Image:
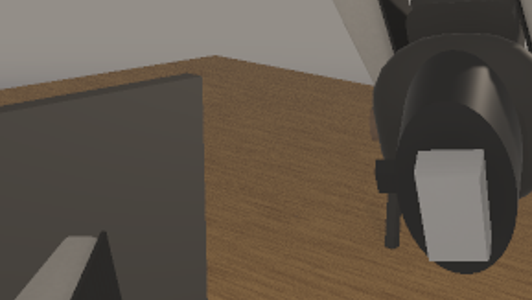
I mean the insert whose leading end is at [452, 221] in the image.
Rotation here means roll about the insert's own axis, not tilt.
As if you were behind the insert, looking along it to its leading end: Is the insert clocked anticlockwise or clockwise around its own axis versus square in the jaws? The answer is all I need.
anticlockwise
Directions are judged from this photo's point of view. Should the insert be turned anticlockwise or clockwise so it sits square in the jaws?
anticlockwise
